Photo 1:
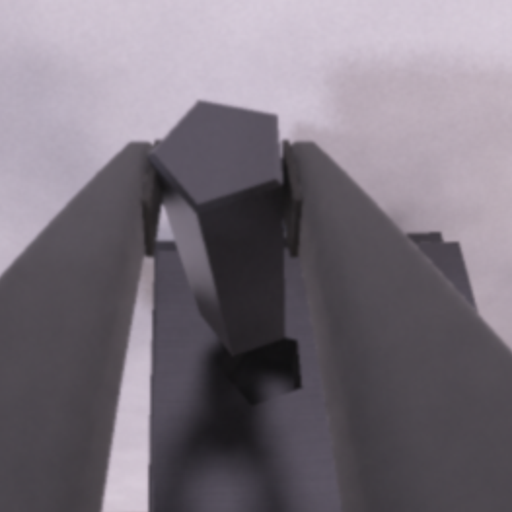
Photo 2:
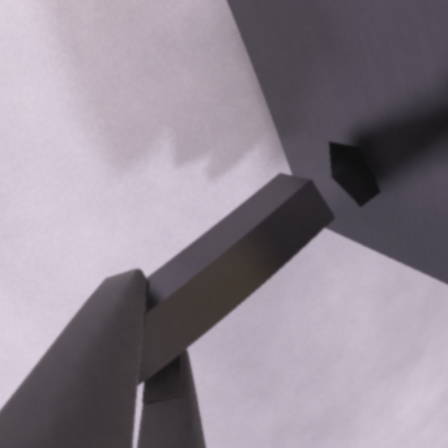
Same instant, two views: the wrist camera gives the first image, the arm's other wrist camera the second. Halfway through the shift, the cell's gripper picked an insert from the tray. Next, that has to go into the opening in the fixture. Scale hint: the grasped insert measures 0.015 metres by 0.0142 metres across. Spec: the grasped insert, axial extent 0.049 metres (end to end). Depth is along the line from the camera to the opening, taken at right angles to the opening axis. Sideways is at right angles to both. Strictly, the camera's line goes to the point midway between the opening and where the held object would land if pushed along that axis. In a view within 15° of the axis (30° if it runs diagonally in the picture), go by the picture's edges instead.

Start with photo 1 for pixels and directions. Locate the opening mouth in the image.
x=263, y=365
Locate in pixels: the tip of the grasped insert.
x=246, y=314
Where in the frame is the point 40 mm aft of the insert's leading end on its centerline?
x=226, y=190
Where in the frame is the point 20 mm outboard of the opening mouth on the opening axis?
x=270, y=312
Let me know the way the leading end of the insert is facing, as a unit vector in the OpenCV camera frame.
[0.09, 0.54, 0.83]
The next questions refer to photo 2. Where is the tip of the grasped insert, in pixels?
x=307, y=199
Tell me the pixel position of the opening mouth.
x=351, y=173
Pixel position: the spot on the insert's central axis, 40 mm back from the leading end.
x=150, y=329
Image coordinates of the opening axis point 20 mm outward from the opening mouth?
x=271, y=225
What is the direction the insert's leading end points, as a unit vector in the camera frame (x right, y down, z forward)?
[0.77, -0.55, 0.33]
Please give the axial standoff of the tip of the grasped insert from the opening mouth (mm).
8.2 mm
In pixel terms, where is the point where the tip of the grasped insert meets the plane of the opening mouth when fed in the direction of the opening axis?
x=336, y=180
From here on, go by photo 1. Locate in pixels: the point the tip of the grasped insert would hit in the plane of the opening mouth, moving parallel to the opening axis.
x=245, y=335
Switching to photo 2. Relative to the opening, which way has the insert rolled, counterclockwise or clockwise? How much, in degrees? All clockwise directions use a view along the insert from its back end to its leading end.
clockwise, 2 degrees
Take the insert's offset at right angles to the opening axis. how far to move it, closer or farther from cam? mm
closer, 6.7 mm
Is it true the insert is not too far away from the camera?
No
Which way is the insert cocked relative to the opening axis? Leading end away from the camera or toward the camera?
away
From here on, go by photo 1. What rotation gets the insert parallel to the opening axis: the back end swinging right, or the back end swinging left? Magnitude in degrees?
right, 4 degrees
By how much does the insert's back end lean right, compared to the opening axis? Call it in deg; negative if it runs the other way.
-4
